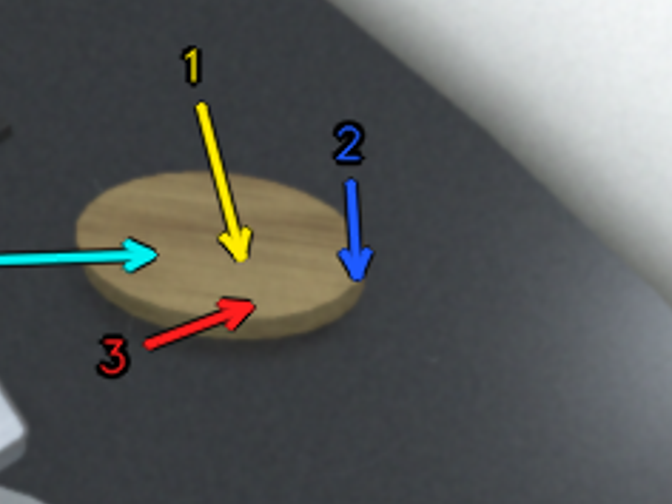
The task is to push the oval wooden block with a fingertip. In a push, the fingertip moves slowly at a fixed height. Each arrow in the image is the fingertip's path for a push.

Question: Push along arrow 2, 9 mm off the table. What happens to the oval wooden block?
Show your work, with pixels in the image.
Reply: The push goes from (351, 183) to (357, 275).
In the image, it goes mostly down.
The center of mass is at (220, 253).
The push's line passes right of the center of mass.
Pushing down, right of the center of mass, turns it clockwise.
Answer: It slides, and turns clockwise by about 20° (seen from above).
